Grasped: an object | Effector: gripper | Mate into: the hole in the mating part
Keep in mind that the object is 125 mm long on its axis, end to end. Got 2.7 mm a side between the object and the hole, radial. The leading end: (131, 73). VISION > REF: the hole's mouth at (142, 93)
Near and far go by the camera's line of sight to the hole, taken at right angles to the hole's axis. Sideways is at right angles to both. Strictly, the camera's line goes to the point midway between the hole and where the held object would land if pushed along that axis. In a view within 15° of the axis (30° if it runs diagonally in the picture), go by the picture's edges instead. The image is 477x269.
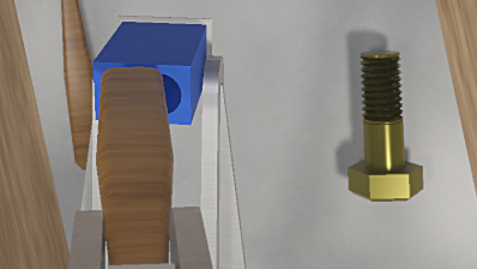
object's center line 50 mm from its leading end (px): (135, 162)
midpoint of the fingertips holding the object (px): (137, 238)
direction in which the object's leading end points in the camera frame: [-0.08, -0.27, 0.96]
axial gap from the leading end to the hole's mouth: 2 mm
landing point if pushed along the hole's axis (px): (133, 71)

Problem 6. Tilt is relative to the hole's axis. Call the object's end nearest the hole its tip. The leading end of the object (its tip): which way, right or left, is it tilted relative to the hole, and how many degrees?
Left, 11°

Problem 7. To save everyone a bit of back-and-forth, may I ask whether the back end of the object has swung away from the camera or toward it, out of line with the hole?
Toward

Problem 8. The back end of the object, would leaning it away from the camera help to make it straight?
Yes

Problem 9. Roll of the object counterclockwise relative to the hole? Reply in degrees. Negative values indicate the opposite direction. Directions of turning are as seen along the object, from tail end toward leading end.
-2

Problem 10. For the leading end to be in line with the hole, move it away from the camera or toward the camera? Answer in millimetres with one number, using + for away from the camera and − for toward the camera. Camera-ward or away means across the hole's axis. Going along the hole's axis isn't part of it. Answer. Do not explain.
+5

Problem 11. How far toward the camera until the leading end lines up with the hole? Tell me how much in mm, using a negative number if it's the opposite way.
-5
